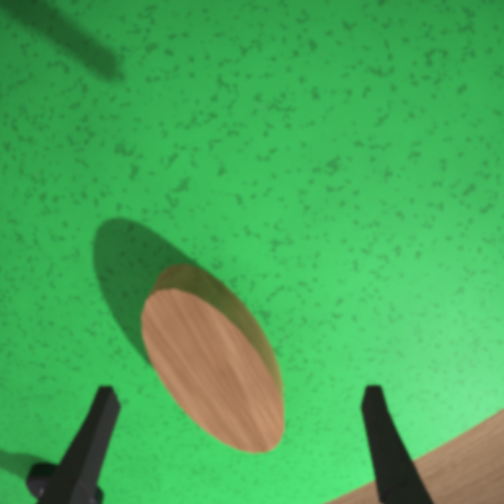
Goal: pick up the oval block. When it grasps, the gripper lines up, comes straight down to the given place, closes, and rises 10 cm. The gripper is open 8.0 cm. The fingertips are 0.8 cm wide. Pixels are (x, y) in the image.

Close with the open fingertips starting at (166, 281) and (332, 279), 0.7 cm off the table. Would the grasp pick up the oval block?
No
